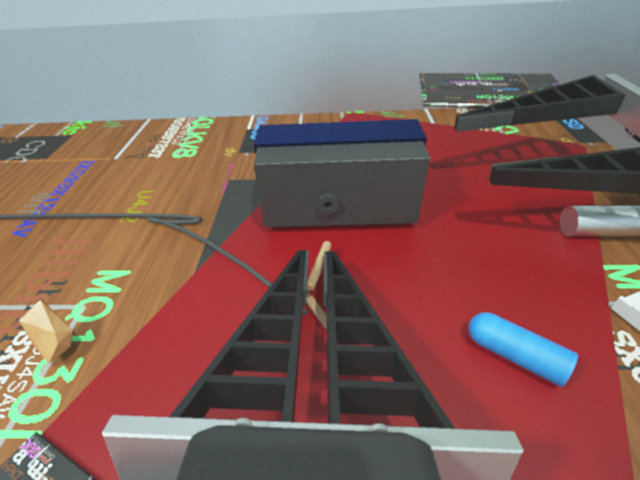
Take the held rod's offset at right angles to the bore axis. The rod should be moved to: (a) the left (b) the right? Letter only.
b
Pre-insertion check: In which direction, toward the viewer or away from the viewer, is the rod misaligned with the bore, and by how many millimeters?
Away from the viewer, 15 mm
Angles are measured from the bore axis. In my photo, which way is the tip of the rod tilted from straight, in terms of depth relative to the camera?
Away from the camera
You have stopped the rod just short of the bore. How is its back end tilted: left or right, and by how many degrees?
Left, 14°
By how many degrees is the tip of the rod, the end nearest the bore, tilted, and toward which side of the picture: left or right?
14° to the right
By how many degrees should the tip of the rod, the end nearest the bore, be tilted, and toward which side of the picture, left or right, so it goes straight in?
14° to the left
